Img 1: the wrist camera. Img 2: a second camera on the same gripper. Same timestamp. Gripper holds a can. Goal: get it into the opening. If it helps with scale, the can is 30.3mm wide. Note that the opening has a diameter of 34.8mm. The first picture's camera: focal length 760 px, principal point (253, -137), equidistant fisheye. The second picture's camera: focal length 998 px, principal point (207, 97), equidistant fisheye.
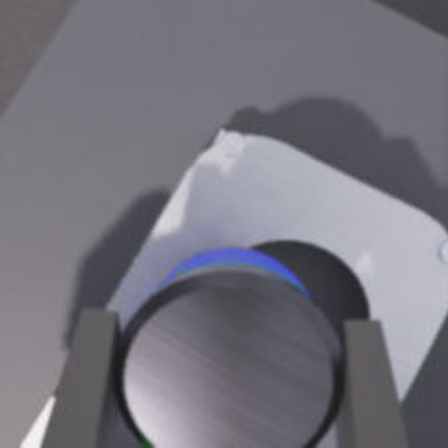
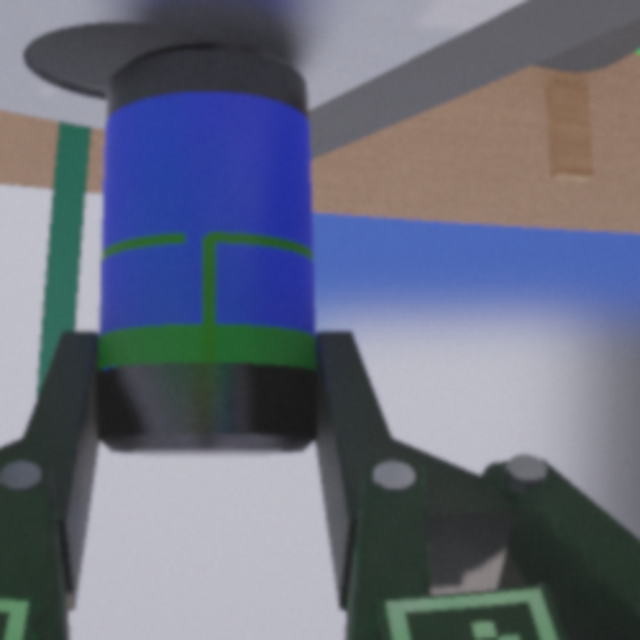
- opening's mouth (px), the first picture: (285, 322)
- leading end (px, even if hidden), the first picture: (231, 318)
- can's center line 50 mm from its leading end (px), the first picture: (229, 374)
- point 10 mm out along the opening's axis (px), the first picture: (291, 328)
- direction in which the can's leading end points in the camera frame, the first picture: [-0.02, 0.42, 0.91]
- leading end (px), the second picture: (207, 79)
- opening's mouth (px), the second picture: (137, 67)
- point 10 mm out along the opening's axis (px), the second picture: (132, 131)
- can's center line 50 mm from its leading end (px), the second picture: (207, 417)
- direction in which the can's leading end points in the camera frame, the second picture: [0.00, -0.93, 0.37]
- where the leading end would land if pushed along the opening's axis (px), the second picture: (207, 72)
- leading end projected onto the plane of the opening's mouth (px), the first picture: (231, 317)

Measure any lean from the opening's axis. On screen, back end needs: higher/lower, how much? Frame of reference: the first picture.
Higher, 3°

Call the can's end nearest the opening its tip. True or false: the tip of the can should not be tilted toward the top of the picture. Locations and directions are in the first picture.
True

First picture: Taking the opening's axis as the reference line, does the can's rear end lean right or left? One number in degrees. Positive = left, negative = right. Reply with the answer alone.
+3

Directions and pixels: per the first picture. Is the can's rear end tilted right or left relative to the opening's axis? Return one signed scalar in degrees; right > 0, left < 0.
-3

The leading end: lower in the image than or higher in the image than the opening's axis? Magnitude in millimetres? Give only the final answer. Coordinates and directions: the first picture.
higher, 1.2 mm

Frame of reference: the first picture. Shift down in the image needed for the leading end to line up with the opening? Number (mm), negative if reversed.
+1.2

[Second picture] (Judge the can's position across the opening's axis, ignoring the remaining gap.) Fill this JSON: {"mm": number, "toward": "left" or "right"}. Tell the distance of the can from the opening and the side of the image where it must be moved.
{"mm": 10.7, "toward": "left"}

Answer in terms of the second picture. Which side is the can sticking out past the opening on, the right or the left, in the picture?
right

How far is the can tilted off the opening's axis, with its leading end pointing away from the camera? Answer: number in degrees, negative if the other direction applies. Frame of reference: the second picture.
+3

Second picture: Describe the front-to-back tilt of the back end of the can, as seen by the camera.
Leaning toward the camera
